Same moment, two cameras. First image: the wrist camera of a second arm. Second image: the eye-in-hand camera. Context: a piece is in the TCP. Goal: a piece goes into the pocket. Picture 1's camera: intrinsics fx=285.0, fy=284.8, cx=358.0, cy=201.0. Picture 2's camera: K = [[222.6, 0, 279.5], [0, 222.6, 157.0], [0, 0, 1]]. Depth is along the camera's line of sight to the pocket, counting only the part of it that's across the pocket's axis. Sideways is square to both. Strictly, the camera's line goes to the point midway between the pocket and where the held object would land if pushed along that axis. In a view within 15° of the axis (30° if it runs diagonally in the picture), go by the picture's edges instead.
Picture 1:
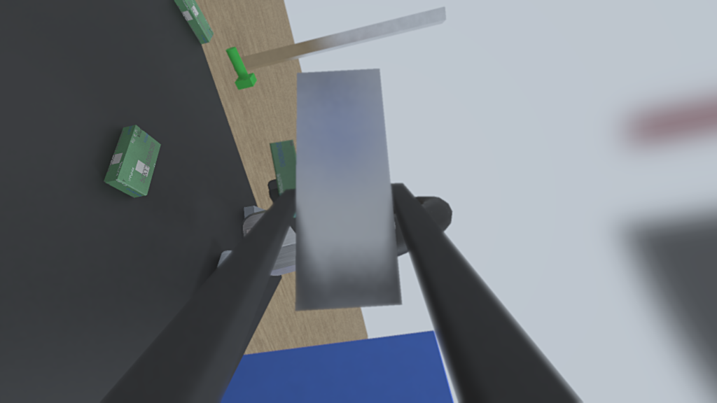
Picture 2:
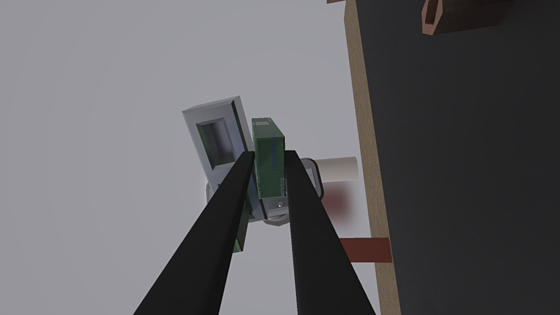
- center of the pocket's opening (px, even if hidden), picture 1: (346, 156)
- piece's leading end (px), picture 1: (285, 164)
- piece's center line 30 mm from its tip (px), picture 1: (292, 187)
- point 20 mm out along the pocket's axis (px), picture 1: (348, 174)
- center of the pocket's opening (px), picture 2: (218, 145)
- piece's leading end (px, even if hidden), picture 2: (261, 138)
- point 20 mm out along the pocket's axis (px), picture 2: (208, 157)
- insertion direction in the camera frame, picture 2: [-0.02, -0.36, 0.93]
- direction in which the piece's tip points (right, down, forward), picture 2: [-0.15, -0.31, 0.94]
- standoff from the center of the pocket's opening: 3 mm
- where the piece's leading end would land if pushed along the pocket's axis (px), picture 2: (262, 137)
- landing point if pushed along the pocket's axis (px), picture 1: (284, 162)
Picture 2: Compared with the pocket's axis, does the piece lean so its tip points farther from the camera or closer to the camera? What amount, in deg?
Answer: farther, 6 degrees
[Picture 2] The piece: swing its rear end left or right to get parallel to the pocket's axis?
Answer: left
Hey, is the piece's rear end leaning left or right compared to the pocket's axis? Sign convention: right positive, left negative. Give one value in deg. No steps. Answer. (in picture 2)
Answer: 5
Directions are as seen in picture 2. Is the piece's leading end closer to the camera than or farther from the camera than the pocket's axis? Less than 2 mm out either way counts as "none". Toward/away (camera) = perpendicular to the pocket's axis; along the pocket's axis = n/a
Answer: closer
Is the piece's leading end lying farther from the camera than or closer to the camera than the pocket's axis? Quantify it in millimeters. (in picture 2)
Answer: closer, 17 mm
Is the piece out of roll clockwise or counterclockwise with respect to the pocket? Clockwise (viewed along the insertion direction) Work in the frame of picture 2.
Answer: clockwise
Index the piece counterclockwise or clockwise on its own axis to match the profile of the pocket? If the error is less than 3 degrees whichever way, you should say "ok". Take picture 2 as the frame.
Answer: counterclockwise
